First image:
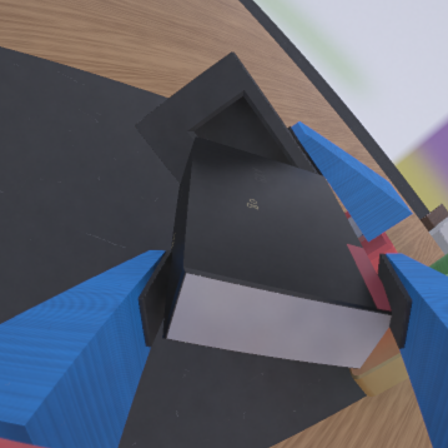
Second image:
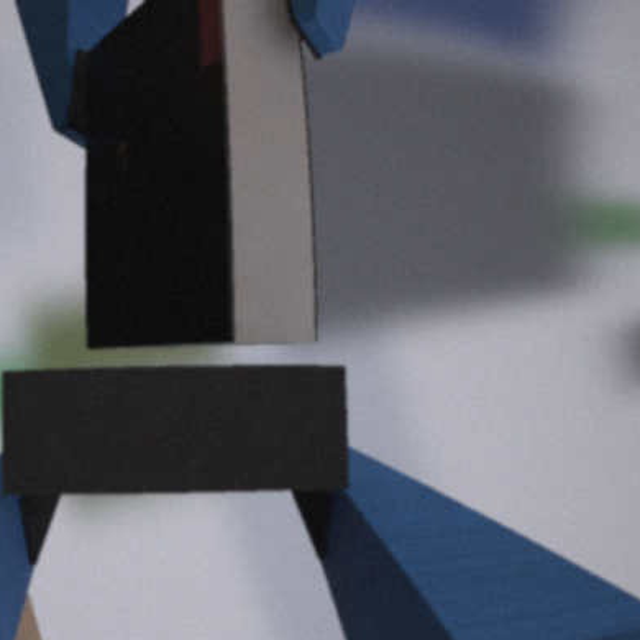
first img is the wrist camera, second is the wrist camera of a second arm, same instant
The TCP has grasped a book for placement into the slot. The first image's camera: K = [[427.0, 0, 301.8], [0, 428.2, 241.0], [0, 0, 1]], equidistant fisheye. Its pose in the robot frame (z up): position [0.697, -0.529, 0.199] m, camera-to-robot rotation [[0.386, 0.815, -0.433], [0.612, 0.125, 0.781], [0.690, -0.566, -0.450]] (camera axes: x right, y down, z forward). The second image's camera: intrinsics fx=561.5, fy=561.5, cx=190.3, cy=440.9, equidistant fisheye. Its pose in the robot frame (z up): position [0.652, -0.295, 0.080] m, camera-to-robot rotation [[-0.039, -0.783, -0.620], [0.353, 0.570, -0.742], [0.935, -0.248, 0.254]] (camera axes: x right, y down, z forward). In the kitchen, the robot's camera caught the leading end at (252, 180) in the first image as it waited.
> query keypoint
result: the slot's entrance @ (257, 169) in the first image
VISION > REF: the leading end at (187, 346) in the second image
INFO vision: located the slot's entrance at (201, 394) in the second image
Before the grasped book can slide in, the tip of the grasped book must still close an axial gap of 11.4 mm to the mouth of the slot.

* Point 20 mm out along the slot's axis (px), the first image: (257, 182)
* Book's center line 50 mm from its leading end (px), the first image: (265, 244)
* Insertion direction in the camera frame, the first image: [-0.10, -0.42, 0.90]
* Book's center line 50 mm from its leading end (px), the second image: (183, 142)
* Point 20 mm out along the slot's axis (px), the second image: (199, 310)
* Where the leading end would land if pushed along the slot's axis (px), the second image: (188, 394)
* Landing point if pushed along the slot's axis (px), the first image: (252, 173)

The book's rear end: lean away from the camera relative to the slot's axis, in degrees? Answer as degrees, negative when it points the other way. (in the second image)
-10

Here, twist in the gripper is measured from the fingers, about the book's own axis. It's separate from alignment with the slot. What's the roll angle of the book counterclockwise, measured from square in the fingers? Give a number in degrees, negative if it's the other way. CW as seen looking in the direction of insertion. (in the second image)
-21

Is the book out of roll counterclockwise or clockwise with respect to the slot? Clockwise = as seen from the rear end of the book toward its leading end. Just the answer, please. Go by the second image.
Counterclockwise
